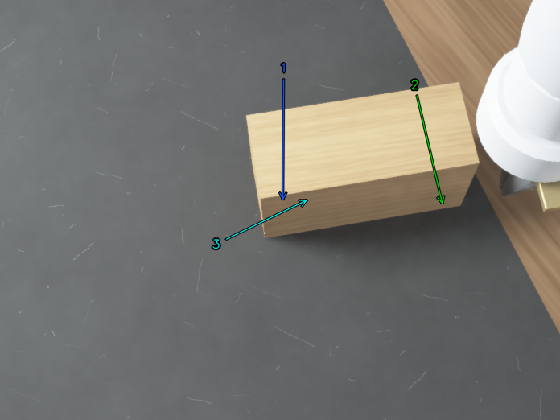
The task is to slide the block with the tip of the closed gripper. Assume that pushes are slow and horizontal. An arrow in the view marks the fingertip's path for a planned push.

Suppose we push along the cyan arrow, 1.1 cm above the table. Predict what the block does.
It slides along with almost no turn.
